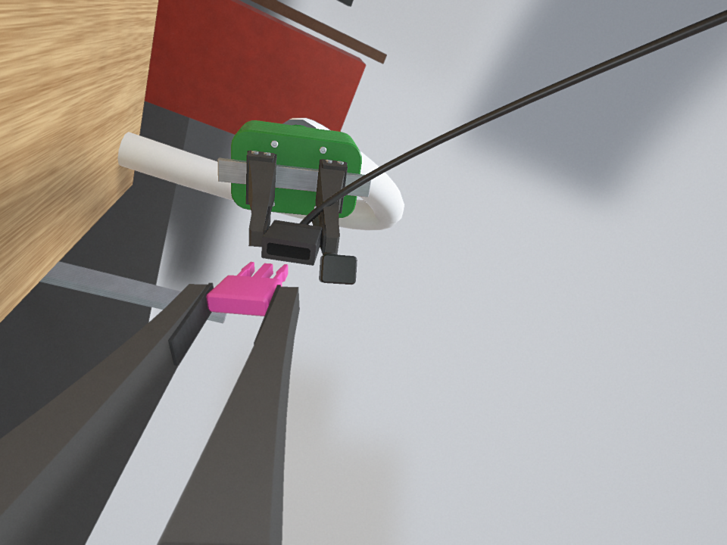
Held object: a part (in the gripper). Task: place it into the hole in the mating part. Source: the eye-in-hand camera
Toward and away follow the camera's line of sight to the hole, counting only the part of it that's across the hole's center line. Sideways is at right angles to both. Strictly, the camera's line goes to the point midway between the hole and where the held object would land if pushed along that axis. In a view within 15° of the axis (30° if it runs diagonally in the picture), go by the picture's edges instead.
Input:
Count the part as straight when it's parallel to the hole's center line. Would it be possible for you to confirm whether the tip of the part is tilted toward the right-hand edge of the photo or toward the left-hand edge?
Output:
It is tilted toward the right-hand edge.
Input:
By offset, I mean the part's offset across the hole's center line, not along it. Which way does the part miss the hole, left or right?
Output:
left
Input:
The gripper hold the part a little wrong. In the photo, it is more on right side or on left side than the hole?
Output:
Left side
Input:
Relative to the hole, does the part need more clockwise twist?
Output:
Yes.
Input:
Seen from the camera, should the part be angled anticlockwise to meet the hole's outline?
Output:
No
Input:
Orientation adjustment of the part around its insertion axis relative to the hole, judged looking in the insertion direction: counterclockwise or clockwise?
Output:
clockwise
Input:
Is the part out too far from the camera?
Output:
Yes
